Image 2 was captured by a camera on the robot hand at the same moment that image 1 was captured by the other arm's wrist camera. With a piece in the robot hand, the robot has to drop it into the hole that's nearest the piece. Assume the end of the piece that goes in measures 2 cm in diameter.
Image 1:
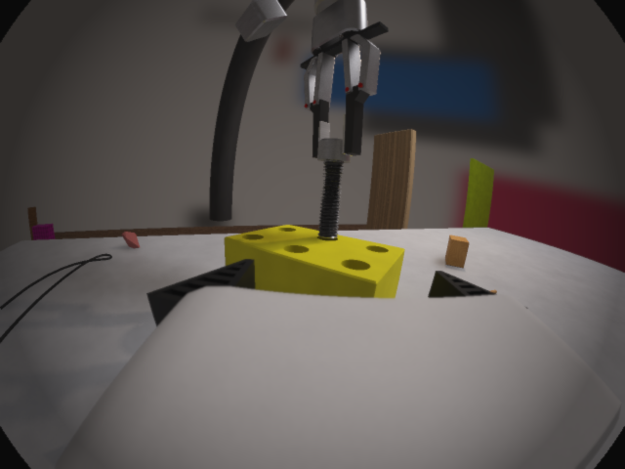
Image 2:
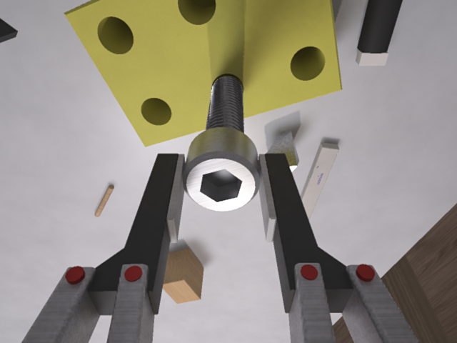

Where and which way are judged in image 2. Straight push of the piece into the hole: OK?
Yes. It's lined up and straight, so push it straight in.
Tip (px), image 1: (327, 236)
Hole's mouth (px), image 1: (327, 238)
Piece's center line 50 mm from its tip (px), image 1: (332, 184)
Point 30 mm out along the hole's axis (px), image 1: (330, 207)
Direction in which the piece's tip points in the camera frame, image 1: [-0.07, 0.97, 0.23]
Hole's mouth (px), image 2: (227, 89)
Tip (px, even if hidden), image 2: (227, 90)
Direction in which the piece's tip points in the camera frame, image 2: [0.03, -0.62, 0.78]
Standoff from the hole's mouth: 1.9 mm
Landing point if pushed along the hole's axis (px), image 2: (227, 89)
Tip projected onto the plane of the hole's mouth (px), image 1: (327, 238)
